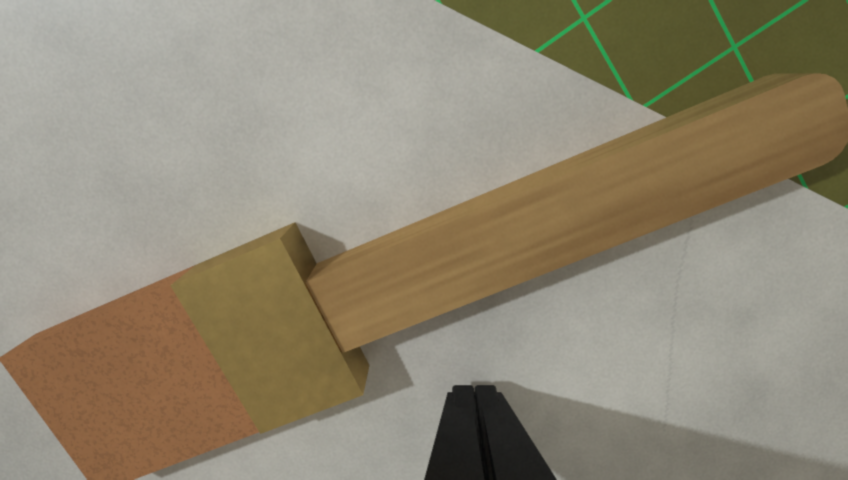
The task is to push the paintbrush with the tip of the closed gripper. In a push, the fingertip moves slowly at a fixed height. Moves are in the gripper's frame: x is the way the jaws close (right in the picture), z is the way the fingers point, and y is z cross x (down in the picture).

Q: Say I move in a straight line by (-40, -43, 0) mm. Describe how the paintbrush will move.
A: It slides, and turns counterclockwise by about 15° (seen from above).

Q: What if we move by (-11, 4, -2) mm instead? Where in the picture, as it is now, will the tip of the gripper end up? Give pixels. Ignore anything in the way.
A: (428, 419)

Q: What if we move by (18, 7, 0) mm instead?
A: (548, 427)

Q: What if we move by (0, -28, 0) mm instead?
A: (476, 292)
